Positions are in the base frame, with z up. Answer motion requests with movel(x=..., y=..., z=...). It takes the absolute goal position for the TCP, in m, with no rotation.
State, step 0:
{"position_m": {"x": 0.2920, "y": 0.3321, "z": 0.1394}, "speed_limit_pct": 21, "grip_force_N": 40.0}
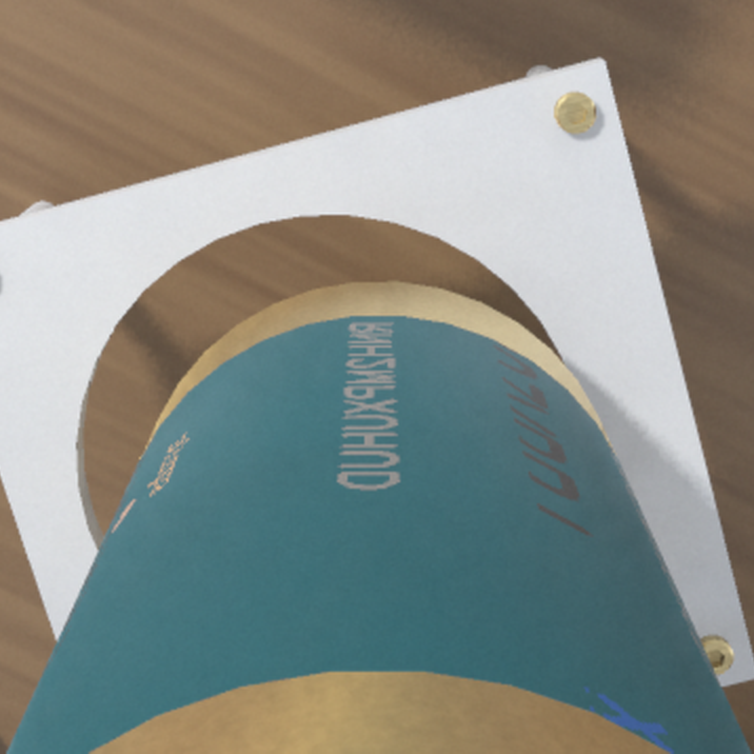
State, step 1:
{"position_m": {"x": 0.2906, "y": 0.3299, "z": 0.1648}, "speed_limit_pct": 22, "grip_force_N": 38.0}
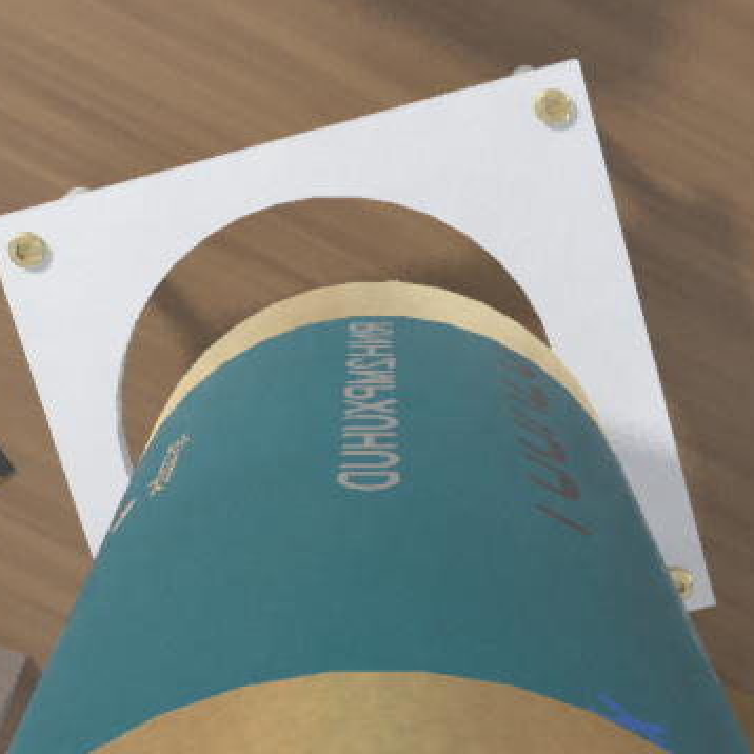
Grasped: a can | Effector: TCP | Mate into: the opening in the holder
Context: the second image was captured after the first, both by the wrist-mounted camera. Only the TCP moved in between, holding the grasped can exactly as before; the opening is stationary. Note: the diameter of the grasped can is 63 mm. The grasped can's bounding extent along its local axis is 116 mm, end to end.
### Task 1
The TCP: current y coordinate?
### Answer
0.3299 m
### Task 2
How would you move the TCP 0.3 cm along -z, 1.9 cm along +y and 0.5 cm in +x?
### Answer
movel(x=0.2956, y=0.3489, z=0.1618)
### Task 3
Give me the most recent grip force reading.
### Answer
38.0 N
